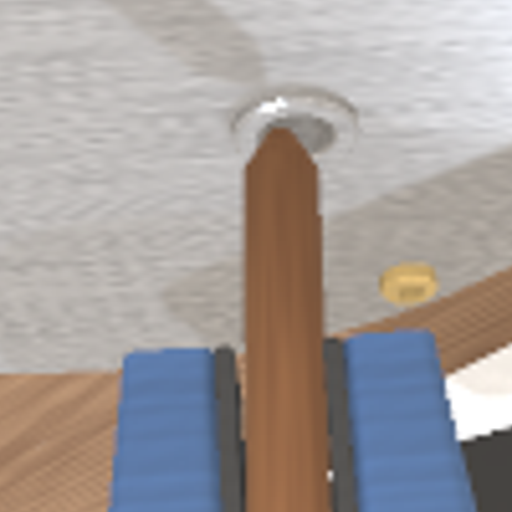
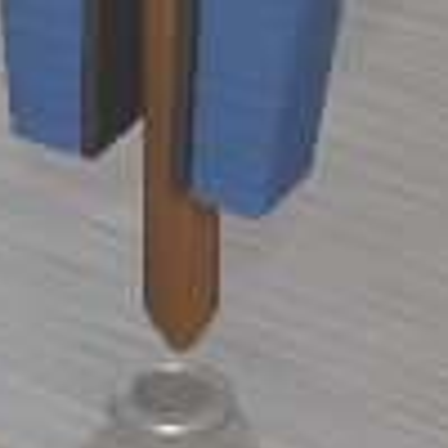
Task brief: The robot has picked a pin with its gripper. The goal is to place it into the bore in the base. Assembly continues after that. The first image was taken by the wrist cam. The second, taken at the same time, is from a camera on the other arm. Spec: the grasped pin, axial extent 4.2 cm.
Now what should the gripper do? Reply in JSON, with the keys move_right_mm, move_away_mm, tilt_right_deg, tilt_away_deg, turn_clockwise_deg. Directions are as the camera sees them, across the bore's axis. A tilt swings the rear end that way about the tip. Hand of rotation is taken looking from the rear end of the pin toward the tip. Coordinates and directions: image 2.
{"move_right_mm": -0.7, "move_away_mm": -3.9, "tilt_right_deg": 2, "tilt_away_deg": -1, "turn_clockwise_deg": 0}
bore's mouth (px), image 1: (296, 138)
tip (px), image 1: (280, 134)
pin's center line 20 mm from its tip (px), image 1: (285, 357)
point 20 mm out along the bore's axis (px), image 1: (313, 354)
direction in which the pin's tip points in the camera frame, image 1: [-0.03, -0.90, 0.43]
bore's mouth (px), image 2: (171, 390)
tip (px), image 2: (181, 344)
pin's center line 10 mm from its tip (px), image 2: (181, 239)
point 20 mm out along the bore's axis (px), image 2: (180, 181)
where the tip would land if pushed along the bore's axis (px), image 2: (180, 362)
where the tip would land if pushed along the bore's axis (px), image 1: (278, 115)

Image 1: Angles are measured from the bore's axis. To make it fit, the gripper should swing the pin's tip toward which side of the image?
Left

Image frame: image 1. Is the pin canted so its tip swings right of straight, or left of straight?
Right
